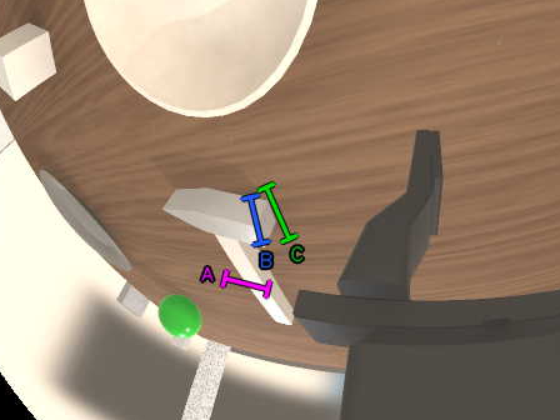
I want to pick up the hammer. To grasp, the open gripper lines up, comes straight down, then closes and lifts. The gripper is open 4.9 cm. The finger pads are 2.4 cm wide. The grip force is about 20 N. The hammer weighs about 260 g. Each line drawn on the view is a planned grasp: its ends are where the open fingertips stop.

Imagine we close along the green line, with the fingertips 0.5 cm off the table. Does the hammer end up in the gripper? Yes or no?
Yes
